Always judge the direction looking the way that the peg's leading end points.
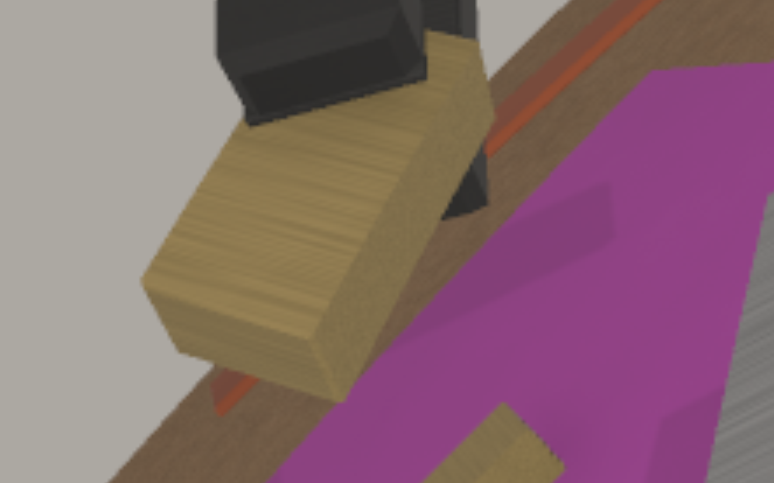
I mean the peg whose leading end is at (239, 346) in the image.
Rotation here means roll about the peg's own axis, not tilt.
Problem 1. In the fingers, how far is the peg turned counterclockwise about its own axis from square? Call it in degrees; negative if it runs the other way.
6
